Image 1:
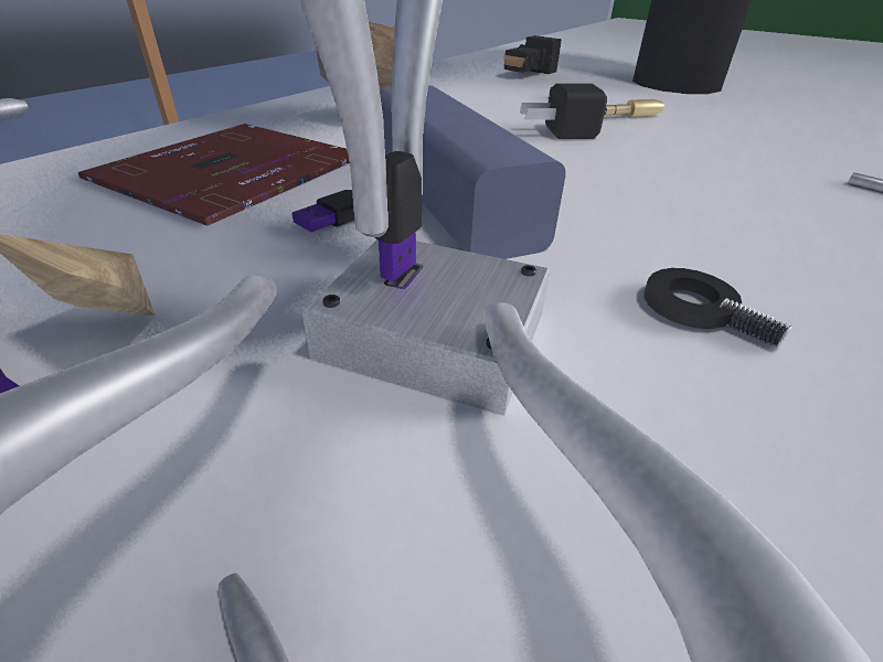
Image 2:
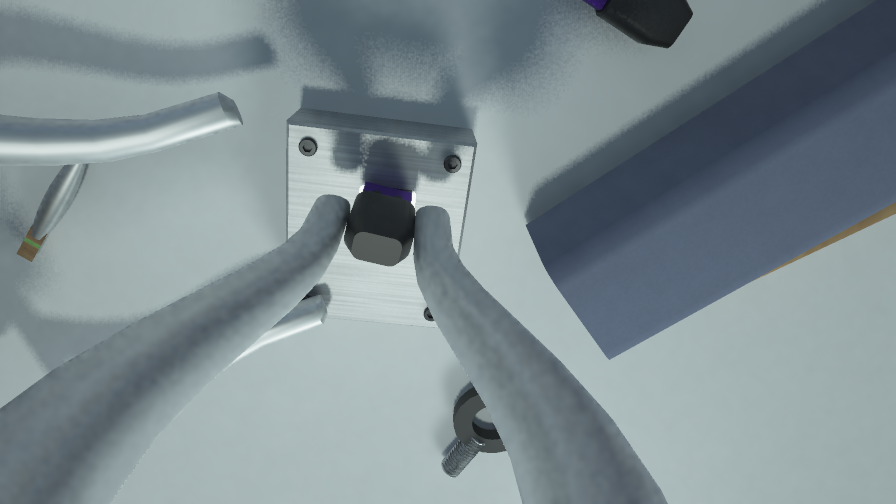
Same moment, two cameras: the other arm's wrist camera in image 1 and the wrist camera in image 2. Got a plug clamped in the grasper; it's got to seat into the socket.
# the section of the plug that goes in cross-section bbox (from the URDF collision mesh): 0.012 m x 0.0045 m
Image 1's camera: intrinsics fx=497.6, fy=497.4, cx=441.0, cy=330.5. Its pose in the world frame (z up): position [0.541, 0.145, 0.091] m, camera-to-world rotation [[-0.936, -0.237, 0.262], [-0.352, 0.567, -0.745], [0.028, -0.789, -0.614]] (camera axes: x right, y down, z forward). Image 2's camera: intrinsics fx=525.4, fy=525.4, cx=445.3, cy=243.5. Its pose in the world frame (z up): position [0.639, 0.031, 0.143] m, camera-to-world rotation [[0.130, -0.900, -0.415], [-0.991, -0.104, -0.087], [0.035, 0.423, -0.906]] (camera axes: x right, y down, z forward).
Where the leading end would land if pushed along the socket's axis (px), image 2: (387, 193)
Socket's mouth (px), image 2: (387, 200)
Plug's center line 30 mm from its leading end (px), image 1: (395, 164)
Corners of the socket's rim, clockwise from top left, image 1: (405, 262), (420, 266), (403, 287), (386, 283)
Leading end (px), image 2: (387, 195)
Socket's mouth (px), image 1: (404, 274)
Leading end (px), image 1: (398, 270)
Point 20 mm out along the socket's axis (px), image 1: (402, 208)
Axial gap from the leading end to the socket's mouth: 1.0 mm
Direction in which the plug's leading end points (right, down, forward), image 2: [-0.04, -0.42, 0.91]
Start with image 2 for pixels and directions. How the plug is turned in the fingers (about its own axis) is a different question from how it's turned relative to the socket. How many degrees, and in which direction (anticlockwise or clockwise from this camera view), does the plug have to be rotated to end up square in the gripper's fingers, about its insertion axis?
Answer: 8°, anticlockwise
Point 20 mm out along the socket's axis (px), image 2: (381, 231)
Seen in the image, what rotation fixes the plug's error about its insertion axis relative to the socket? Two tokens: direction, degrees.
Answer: anticlockwise 8
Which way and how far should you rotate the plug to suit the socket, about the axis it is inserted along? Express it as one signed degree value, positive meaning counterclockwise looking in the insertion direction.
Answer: +8°
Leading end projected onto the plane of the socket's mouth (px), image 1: (398, 273)
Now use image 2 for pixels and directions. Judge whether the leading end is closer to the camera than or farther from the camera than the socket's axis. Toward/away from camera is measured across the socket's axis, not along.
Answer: Closer
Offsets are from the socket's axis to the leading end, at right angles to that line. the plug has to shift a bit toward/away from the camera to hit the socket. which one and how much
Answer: away, 1.7 mm
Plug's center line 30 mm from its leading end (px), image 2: (377, 245)
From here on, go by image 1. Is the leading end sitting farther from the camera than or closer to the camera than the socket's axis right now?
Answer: Farther
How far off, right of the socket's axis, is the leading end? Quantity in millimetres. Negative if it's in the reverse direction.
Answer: -1.6
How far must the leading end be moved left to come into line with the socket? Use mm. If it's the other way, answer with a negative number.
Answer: -1.6
